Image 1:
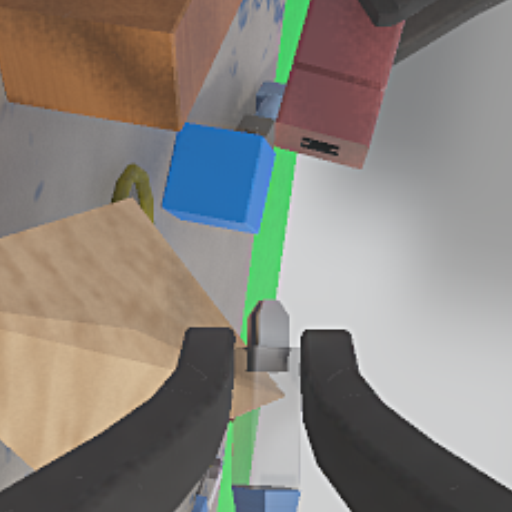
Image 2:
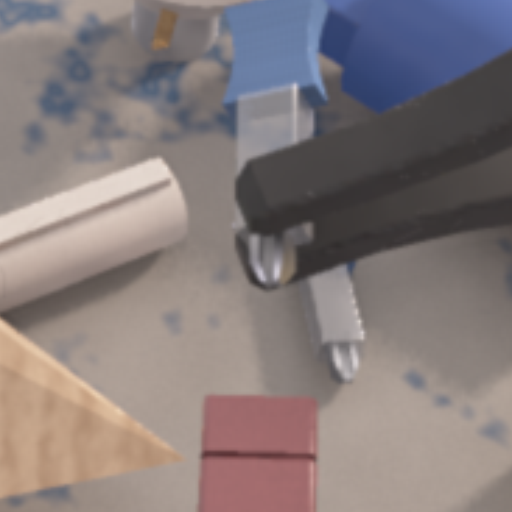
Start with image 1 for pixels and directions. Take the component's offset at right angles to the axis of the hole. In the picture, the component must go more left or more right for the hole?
More right
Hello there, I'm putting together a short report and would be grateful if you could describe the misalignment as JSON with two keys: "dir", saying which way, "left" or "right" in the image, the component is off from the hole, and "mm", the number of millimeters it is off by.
{"dir": "left", "mm": 1.0}
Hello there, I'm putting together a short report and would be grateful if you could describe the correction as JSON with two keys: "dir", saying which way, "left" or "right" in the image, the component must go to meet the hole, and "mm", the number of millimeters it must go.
{"dir": "right", "mm": 1.0}
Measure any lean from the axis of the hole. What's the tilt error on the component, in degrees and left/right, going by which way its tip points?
14° left
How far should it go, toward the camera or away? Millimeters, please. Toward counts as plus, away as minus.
-1.0 mm
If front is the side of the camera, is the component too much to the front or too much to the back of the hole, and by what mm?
Too much to the front, 1.0 mm.
